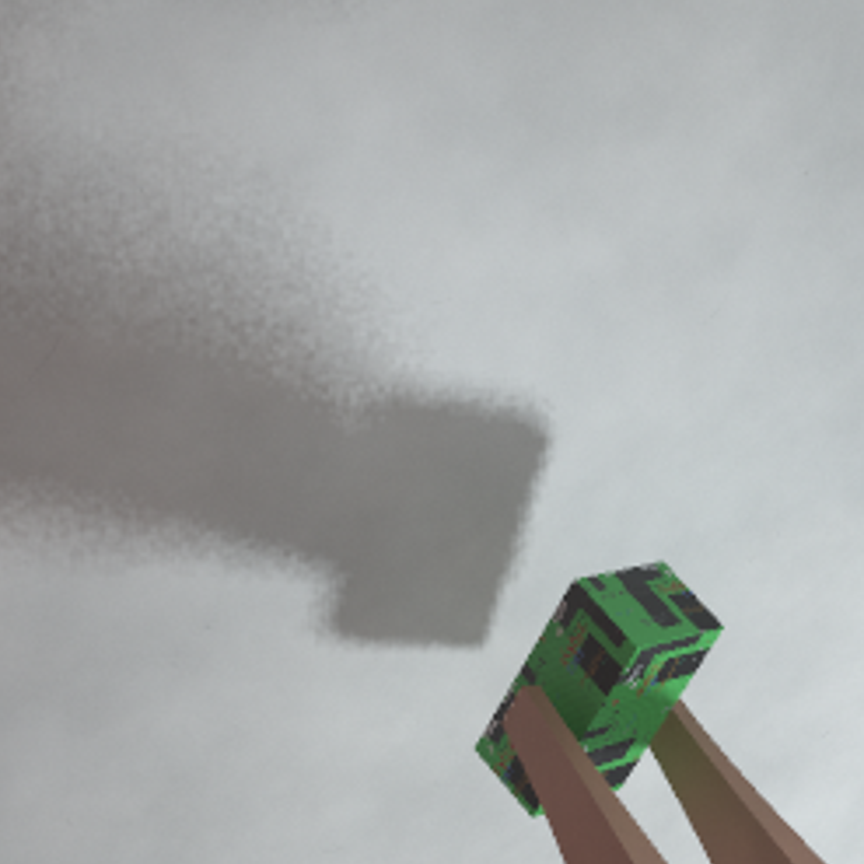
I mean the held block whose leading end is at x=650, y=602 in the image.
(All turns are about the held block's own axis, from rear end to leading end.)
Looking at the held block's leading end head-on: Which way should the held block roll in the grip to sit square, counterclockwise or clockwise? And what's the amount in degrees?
Clockwise, 13 deg

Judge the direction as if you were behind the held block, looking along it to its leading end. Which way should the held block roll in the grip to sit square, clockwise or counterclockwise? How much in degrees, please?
Counterclockwise, 13 deg
